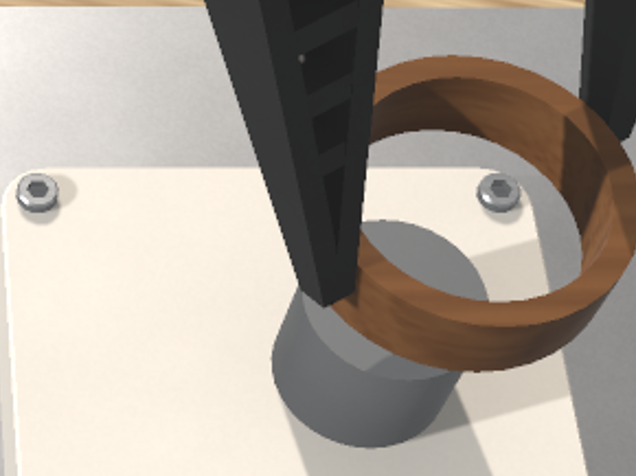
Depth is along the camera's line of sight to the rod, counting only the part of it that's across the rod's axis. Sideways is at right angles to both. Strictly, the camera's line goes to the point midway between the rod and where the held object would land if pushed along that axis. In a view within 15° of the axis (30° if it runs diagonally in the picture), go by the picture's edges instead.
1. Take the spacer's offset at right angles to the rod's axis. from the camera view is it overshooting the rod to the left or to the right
to the right
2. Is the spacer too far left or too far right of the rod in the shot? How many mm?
Right, 2.8 mm
